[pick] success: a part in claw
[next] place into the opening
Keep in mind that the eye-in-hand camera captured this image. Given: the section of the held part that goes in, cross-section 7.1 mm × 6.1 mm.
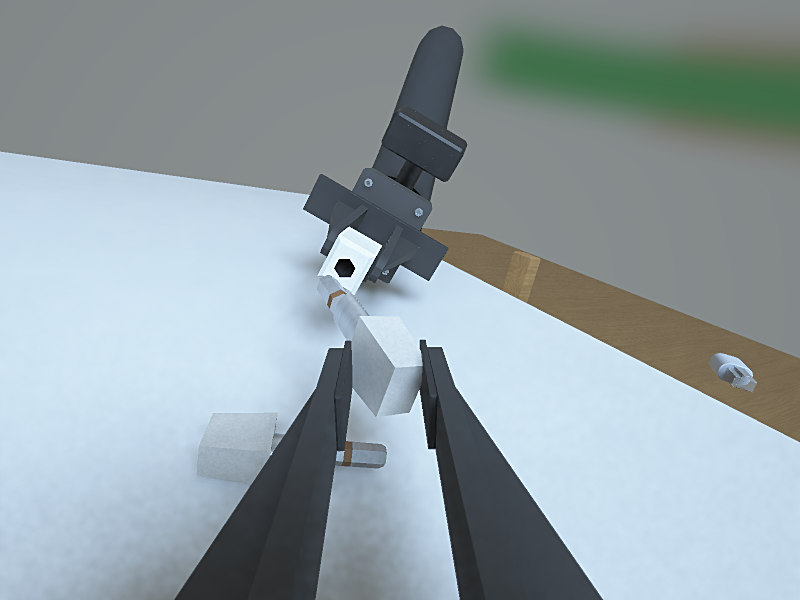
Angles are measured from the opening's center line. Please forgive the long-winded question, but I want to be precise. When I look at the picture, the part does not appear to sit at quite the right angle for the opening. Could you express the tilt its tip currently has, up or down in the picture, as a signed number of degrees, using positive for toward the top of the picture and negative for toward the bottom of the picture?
+17°

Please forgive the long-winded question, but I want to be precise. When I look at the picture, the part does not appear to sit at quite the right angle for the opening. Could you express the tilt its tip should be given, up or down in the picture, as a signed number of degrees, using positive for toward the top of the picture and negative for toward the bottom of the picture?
-17°

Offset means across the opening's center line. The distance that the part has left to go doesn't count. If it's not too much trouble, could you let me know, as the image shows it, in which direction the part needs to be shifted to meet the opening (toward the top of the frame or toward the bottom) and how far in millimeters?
Toward the bottom of the frame, 1.4 mm

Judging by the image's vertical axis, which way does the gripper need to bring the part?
Down

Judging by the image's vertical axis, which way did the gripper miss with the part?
Up

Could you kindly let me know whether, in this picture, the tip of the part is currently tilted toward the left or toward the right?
The tip is tilted toward the left.

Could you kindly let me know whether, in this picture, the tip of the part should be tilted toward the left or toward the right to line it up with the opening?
The tip should be tilted toward the right.

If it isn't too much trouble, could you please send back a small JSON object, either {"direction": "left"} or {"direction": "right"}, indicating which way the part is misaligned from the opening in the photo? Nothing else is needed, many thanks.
{"direction": "left"}

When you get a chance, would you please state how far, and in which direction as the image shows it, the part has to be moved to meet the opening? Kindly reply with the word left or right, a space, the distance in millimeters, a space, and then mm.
right 1.2 mm

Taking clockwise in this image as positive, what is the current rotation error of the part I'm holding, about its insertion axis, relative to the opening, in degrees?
-13°

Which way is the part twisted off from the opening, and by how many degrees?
Counterclockwise, 13°
